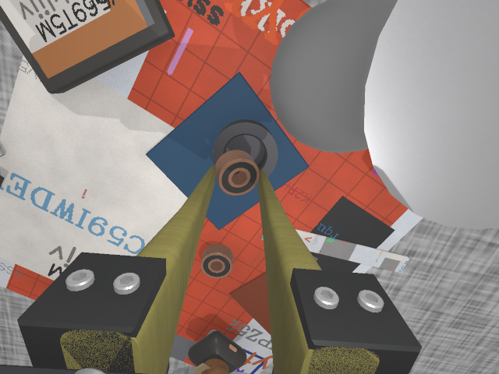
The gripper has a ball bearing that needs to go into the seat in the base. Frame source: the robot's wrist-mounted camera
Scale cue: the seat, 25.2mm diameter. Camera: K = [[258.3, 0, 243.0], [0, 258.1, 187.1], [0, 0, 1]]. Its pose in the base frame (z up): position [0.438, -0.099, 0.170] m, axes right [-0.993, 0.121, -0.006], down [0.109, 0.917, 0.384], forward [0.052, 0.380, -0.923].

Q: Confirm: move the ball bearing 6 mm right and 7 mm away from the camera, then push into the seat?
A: No. That move goes the wrong way. Swing the ball bearing's tail end 17 deg left and 10 deg towards the camera, pivoting on its leading end. Move the ball bearing 6 mm right and 7 mm towards the camera. Then guide it straight in.
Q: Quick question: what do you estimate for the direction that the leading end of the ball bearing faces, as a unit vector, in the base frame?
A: [0.26, -0.23, -0.94]
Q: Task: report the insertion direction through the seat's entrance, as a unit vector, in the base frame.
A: [0.00, 0.00, -1.00]
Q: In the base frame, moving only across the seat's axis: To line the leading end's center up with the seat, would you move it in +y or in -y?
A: -y
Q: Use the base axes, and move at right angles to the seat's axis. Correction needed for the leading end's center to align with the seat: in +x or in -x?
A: -x
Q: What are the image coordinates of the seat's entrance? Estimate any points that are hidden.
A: (245, 155)
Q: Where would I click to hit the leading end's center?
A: (234, 168)
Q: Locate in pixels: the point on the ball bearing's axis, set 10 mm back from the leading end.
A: (238, 176)
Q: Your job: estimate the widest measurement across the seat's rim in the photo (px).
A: 41 px
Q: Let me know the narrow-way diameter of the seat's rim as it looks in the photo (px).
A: 39 px
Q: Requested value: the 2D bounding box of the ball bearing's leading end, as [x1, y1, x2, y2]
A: [214, 150, 253, 185]
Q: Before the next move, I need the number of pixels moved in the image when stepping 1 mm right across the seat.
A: 1.6
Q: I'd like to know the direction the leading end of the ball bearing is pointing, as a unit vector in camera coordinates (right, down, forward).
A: [-0.28, -0.54, 0.80]
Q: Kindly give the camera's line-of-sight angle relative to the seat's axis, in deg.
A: 16 deg
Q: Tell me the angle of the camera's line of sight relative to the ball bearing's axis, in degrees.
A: 33 deg
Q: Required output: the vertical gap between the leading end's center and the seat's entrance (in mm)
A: 6 mm
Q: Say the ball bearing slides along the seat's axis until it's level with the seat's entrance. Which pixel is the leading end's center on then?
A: (234, 165)
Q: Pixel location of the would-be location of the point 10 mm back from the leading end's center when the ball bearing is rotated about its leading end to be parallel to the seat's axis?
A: (233, 173)
